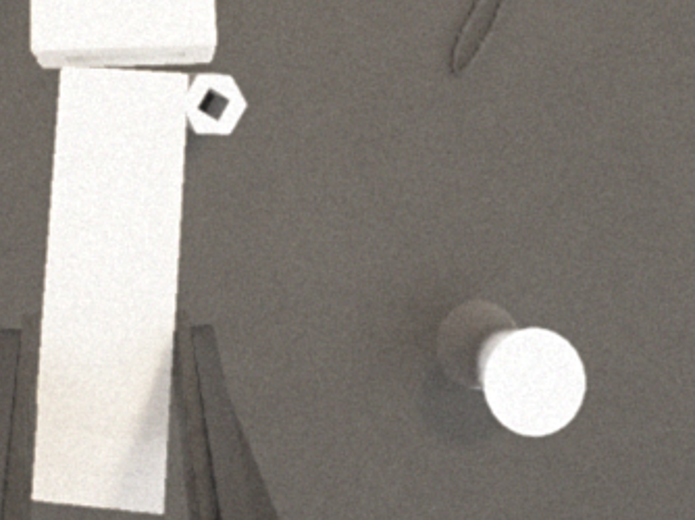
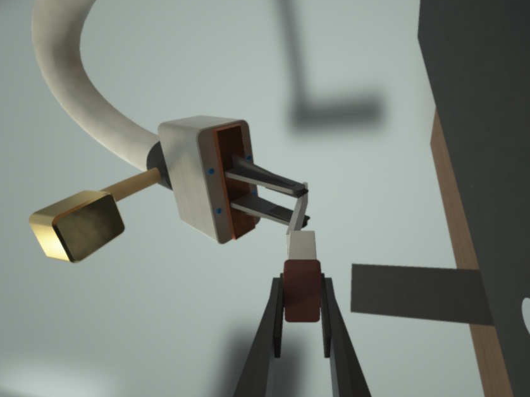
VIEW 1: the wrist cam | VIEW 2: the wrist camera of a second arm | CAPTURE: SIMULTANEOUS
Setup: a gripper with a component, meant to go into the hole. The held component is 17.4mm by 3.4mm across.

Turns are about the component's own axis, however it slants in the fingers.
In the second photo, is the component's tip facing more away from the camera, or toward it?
toward
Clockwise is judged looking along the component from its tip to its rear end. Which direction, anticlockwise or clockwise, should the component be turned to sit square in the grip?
anticlockwise
